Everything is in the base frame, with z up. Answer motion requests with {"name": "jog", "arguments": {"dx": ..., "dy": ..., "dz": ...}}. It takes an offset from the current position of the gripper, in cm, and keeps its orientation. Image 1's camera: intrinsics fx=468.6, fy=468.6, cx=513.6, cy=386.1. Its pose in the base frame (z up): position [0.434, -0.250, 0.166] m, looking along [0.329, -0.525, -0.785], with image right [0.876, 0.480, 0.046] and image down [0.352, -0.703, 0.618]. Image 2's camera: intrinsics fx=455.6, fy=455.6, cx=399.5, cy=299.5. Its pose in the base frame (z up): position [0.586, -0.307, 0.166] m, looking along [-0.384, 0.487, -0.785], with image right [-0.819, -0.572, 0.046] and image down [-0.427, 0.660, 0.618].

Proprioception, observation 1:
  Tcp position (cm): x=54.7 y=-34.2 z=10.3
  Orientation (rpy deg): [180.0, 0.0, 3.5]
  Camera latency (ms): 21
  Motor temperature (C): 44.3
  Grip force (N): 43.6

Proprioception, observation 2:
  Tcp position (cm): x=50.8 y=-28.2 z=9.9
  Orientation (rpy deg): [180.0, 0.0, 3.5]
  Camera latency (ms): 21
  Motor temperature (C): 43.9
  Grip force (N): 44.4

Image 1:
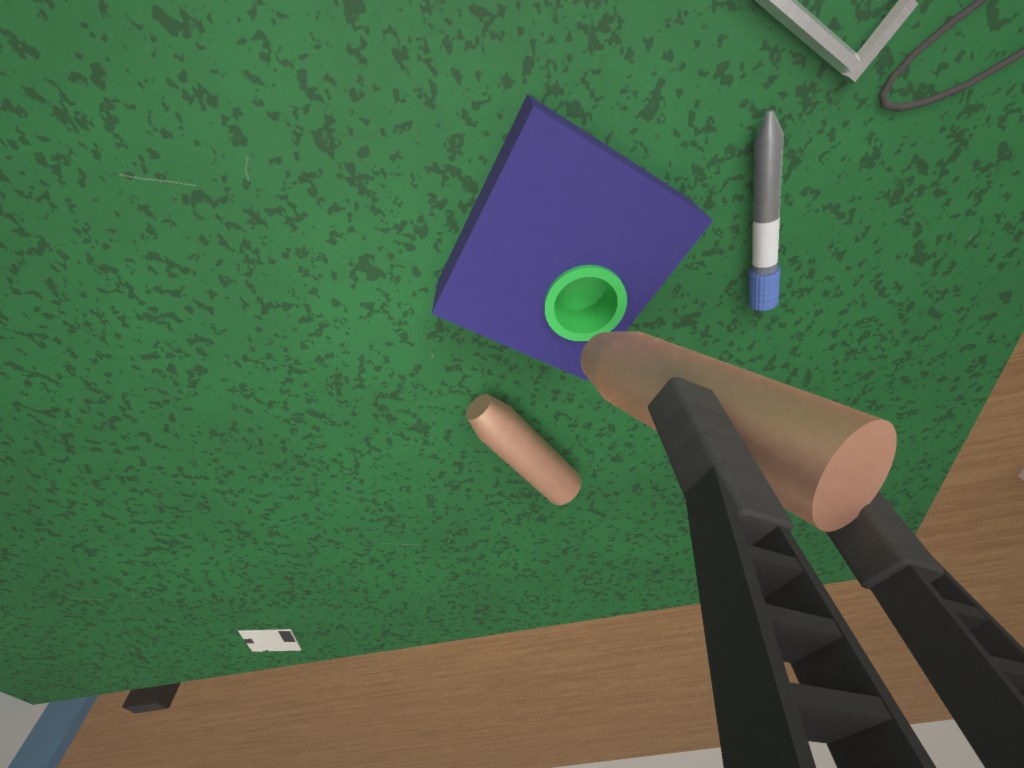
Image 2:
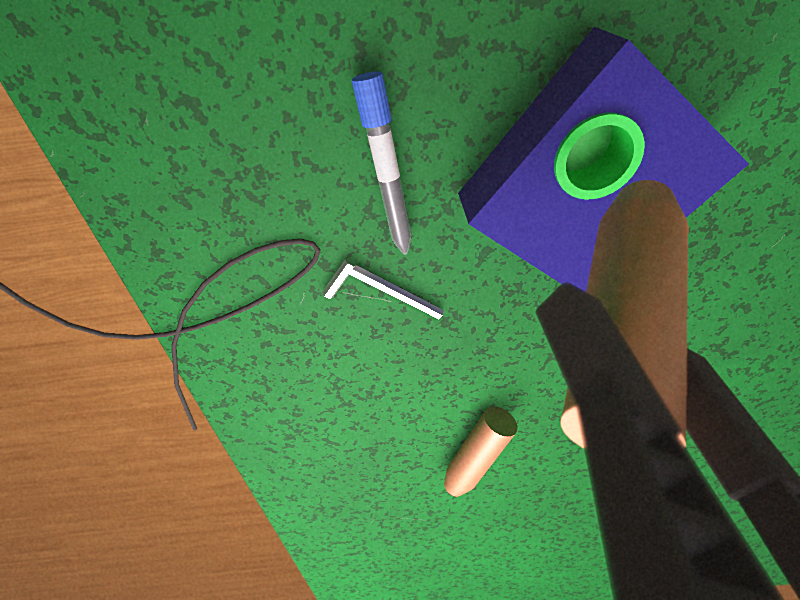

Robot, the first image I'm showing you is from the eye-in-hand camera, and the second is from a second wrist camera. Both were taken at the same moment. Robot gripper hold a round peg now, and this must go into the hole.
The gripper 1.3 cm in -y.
{"name": "jog", "arguments": {"dx": 0.0, "dy": -1.3, "dz": 0.0}}
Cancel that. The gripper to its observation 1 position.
{"name": "jog", "arguments": {"dx": 3.9, "dy": -6.0, "dz": 0.4}}
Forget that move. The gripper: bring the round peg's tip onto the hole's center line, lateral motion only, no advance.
{"name": "jog", "arguments": {"dx": 0.1, "dy": 0.0, "dz": 0.0}}
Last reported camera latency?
21 ms
